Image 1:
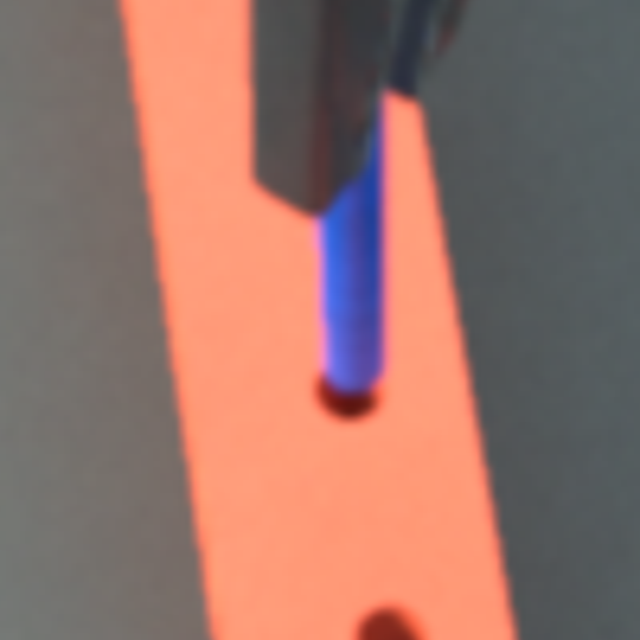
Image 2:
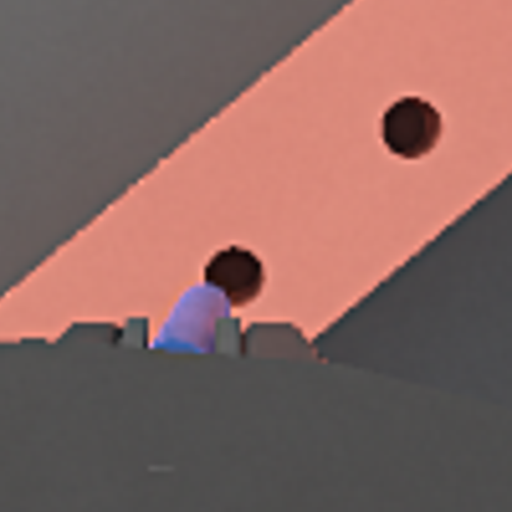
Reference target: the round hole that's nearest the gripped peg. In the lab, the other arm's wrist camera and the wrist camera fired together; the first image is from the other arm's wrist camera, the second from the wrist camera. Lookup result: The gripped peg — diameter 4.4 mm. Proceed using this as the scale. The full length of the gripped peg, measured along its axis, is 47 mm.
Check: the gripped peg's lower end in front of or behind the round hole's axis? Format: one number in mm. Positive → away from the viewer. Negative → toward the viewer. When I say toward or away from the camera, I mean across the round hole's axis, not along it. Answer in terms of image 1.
-3.2

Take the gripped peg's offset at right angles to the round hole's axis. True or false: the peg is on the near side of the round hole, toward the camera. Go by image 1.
True

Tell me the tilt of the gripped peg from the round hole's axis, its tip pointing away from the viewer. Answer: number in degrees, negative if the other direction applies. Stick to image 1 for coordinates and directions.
+1

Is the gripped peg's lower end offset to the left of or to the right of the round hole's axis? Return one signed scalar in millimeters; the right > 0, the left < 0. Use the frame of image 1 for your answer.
+0.4

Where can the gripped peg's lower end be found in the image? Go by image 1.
[355, 362]

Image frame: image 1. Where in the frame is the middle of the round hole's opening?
[349, 390]

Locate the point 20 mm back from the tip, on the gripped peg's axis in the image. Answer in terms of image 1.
[352, 214]

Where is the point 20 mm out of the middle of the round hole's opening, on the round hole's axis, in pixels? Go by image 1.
[350, 244]

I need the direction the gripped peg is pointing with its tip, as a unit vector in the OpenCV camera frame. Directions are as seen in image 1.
[0.01, 0.33, 0.94]

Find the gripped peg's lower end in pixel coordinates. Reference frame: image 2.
[203, 310]

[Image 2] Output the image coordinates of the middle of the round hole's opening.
[234, 277]

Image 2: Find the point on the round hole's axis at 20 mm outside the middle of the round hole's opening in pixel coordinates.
[234, 295]

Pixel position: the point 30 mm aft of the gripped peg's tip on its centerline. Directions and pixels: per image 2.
[186, 346]

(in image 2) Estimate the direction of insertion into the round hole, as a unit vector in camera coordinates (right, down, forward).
[0.00, -0.06, 1.00]

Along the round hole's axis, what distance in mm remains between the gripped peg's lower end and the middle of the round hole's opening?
9.8 mm

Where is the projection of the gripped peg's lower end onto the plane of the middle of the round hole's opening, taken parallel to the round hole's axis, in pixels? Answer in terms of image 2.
[205, 300]

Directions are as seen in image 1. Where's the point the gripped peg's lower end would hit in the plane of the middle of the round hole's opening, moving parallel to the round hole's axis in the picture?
[355, 429]

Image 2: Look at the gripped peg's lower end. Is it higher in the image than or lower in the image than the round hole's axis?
Lower

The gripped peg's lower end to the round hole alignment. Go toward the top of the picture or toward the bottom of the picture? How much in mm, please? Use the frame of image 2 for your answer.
Up, 2.0 mm
